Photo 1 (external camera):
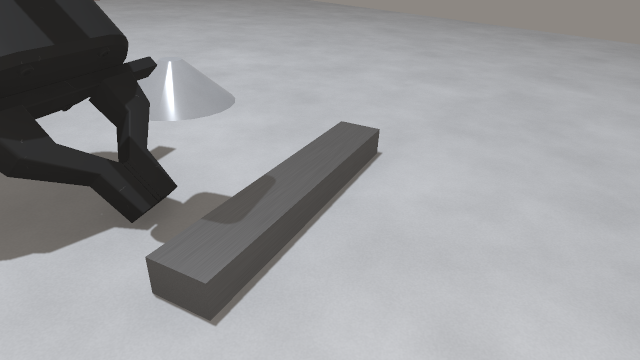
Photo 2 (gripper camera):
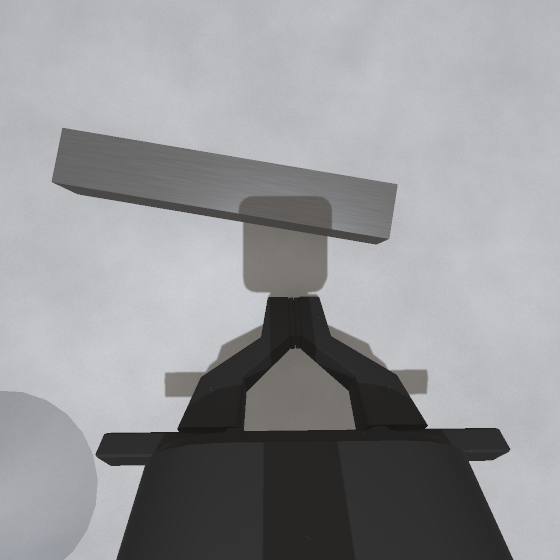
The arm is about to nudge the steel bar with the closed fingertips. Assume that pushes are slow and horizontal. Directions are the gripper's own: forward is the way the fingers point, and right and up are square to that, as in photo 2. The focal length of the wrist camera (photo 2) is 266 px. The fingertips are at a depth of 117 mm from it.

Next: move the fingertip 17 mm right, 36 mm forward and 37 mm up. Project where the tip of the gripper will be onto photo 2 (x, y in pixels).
(329, 188)

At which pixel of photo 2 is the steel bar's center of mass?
(228, 189)

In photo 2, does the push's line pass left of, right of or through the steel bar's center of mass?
Right of it

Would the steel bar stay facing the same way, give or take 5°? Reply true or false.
false

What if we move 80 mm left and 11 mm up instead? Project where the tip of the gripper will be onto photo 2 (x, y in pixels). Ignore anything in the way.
(98, 287)

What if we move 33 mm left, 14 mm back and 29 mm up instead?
(196, 278)

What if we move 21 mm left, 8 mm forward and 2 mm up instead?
(246, 287)

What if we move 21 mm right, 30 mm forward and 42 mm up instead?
(343, 182)
